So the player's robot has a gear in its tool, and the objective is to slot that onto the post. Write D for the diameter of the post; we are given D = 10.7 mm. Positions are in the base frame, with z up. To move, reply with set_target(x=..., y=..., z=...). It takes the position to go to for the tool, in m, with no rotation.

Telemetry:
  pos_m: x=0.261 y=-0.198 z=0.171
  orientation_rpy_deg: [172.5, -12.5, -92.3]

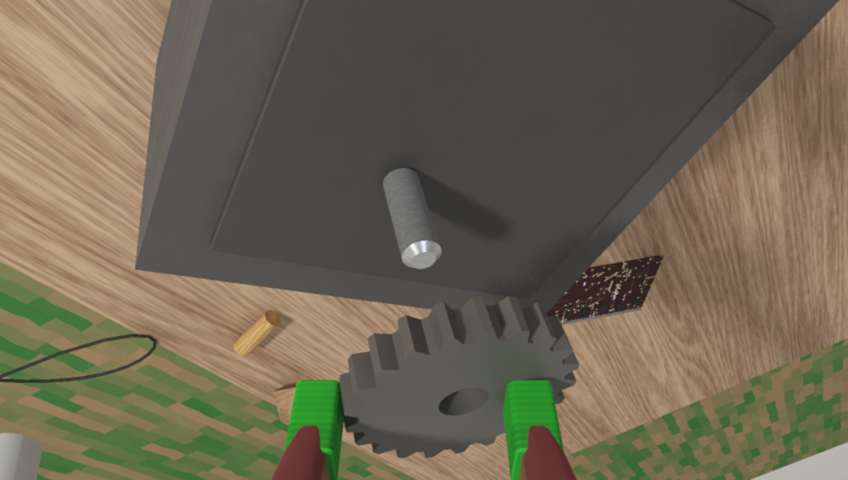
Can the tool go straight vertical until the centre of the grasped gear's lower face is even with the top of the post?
set_target(x=0.261, y=-0.198, z=0.138)
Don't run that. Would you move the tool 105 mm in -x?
set_target(x=0.156, y=-0.198, z=0.171)
